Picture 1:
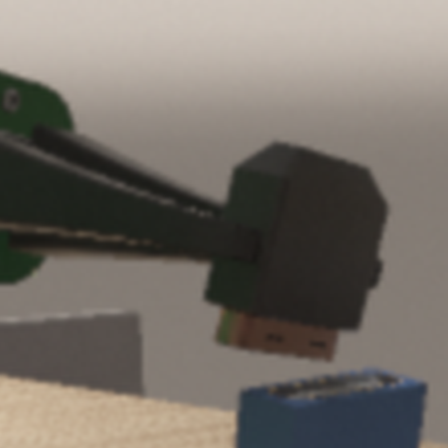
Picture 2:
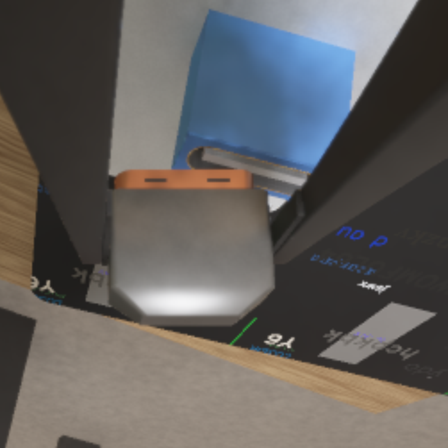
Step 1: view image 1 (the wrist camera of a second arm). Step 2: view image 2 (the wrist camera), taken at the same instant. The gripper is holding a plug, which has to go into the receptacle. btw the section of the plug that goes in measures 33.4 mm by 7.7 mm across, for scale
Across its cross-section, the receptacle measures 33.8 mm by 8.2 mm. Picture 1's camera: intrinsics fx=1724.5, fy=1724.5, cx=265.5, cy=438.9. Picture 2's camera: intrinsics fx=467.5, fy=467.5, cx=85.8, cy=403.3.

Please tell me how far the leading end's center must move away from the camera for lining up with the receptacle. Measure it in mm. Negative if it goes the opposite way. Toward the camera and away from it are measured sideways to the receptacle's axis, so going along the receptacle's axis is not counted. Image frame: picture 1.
13
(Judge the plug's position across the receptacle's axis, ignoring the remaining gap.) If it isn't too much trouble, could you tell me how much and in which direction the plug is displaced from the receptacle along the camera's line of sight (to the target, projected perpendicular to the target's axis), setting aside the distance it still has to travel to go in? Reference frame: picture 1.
13 mm toward the camera
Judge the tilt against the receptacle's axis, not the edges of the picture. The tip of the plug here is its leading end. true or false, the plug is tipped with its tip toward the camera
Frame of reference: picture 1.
true
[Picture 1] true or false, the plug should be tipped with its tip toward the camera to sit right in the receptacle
false
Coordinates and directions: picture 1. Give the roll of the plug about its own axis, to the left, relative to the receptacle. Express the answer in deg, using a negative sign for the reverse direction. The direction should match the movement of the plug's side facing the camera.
-7
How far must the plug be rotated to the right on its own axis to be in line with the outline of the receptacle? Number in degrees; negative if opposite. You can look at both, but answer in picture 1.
-7
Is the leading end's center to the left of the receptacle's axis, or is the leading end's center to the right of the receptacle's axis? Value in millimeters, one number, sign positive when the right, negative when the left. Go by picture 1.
-12
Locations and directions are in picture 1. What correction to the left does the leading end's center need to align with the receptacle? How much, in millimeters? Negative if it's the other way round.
-12
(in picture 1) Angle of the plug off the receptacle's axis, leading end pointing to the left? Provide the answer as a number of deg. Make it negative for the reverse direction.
7
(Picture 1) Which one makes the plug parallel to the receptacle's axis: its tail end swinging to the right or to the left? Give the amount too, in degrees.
Left, 7°
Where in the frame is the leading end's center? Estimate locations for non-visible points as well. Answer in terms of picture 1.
[275, 352]
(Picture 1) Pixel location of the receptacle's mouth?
[336, 385]
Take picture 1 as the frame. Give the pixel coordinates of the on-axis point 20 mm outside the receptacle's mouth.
[349, 280]
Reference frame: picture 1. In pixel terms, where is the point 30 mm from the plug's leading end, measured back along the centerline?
[314, 187]
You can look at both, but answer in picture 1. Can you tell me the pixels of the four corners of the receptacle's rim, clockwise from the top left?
[261, 390], [375, 371], [408, 381], [295, 400]
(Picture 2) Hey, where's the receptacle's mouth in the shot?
[253, 172]
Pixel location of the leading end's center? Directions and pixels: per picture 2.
[183, 179]
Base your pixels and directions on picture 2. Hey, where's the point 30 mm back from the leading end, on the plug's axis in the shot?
[188, 296]
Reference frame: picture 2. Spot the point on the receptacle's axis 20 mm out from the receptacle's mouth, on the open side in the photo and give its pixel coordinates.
[243, 243]
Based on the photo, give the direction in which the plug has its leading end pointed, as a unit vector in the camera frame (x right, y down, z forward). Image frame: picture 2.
[0.00, -0.98, 0.17]
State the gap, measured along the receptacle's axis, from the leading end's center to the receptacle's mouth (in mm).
8 mm
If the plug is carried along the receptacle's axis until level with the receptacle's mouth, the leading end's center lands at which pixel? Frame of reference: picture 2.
[188, 151]
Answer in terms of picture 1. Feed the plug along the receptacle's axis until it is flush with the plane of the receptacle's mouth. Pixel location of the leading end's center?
[270, 394]
